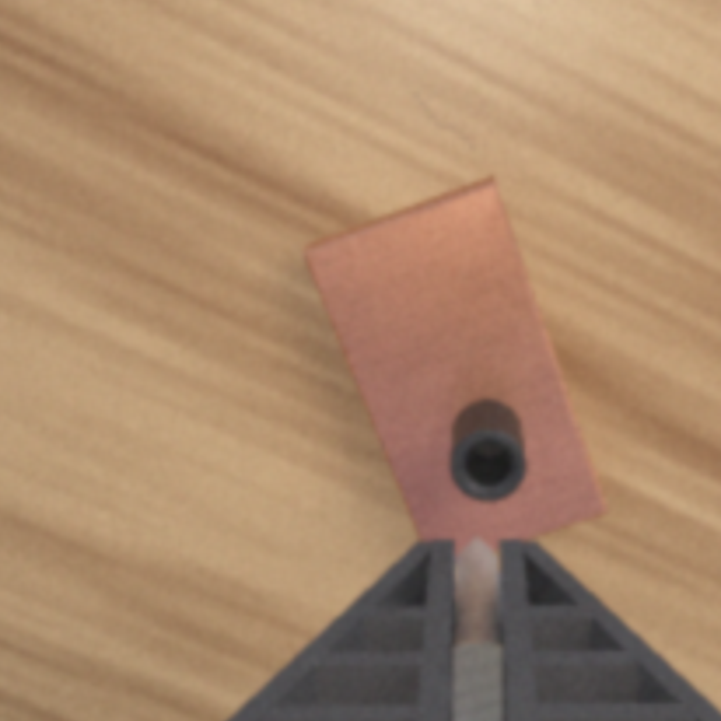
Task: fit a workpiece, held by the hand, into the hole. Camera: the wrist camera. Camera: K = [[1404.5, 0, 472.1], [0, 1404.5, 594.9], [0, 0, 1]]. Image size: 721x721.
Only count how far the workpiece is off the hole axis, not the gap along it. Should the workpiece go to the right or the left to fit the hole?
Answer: It should go to the right.

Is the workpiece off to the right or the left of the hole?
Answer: It's off to the left.

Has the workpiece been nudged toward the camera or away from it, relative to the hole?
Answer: Away from it
